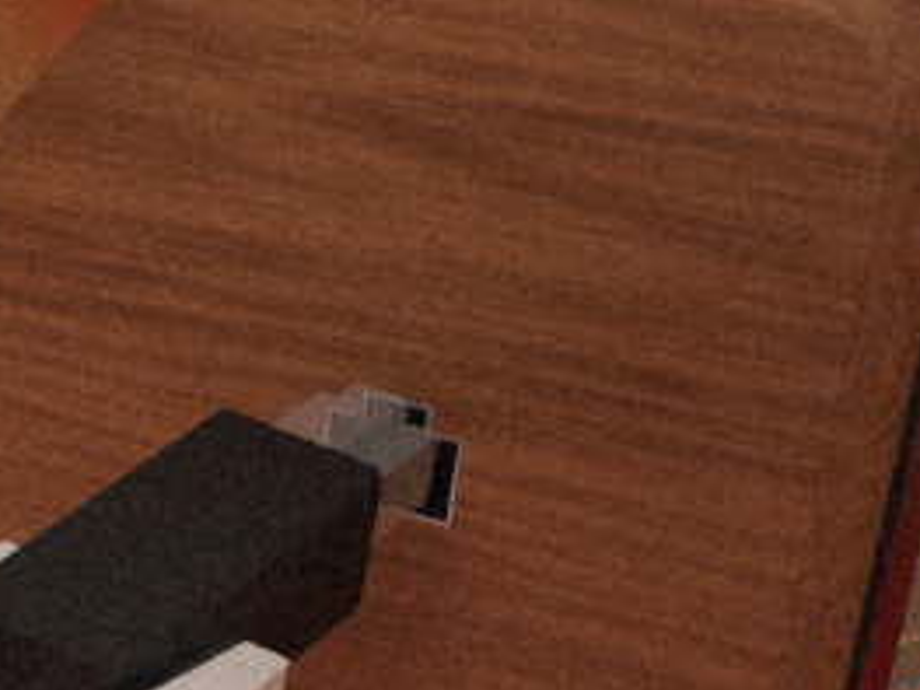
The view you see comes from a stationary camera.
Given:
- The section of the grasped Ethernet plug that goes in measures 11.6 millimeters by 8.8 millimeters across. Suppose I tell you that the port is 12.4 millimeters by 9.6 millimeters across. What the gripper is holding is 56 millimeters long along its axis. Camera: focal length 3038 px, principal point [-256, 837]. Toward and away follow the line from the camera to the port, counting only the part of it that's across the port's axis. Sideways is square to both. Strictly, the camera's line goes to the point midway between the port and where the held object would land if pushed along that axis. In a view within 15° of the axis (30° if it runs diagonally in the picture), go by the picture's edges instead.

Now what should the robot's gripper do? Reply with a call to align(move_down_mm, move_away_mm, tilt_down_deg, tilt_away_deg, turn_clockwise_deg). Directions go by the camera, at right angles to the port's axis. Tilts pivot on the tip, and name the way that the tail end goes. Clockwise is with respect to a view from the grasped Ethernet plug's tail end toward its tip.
align(2.3, 2.0, -5, -5, -6)
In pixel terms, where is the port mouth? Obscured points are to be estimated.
[388, 466]
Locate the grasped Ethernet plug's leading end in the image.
[374, 444]
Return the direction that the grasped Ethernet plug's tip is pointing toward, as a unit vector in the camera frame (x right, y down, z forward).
[0.62, -0.44, 0.65]
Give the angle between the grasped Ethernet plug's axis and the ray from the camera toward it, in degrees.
36
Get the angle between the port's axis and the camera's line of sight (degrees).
30
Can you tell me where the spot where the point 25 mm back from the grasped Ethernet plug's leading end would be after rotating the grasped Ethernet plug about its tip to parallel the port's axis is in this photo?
[236, 520]
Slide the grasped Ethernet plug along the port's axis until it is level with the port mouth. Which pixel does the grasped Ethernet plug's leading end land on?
[394, 434]
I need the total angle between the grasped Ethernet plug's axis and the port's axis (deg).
7
